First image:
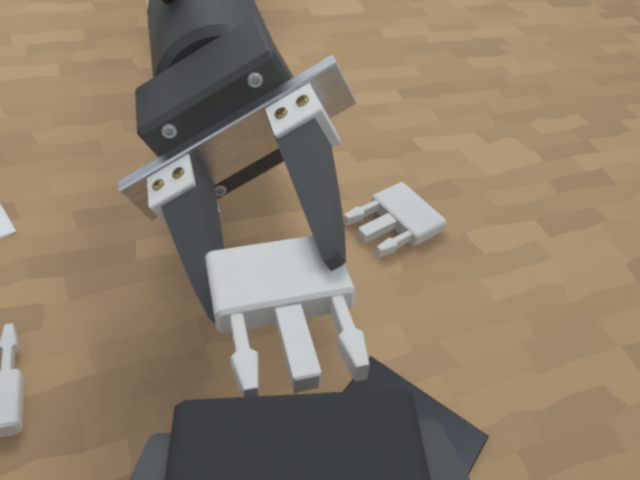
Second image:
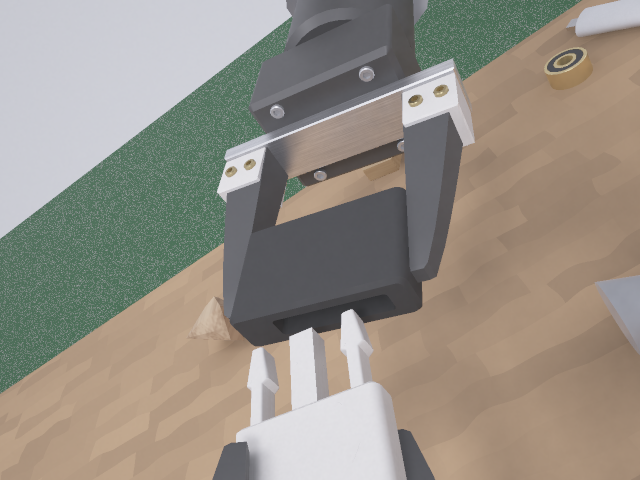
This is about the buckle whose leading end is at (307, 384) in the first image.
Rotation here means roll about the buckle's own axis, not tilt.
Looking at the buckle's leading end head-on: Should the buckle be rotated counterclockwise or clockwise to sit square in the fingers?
counterclockwise
